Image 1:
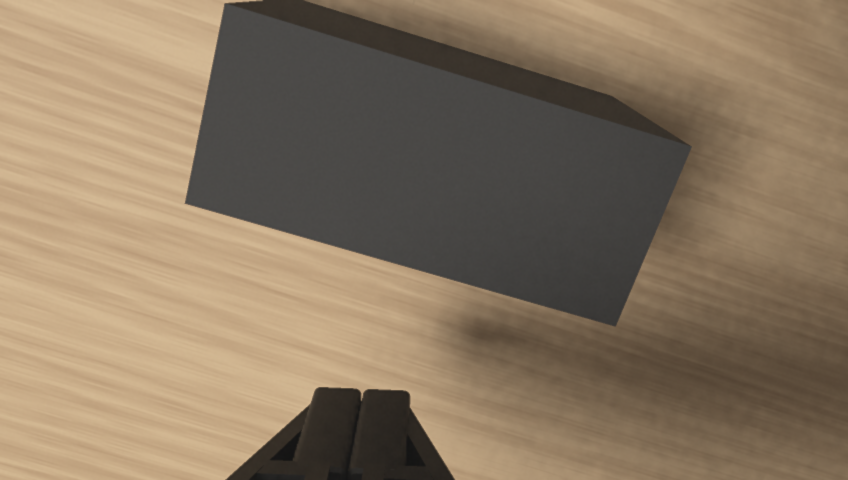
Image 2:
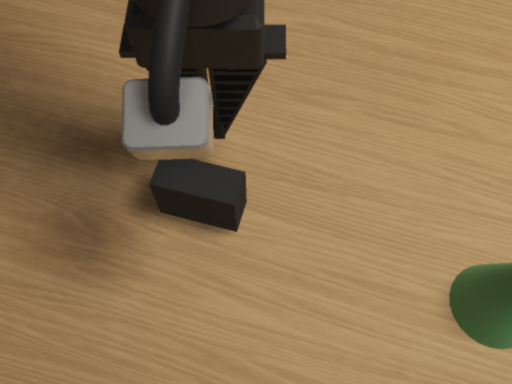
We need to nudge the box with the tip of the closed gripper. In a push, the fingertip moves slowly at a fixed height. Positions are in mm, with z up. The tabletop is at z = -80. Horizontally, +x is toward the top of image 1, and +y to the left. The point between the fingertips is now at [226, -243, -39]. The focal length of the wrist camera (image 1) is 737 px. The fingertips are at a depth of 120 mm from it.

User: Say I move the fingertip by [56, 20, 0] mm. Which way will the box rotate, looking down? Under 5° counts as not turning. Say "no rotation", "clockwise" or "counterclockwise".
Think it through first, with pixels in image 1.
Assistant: The push goes from [362, 428] to [203, 75].
In image 1, it goes mostly up.
The center of mass is at [434, 140]. Projected to the push's height, it's at [433, 163].
The push's line passes left of the center of mass.
Pushing up, left of the center of mass, turns it clockwise.
Answer: clockwise

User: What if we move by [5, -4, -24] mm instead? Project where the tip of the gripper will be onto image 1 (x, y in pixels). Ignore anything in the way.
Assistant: [392, 335]
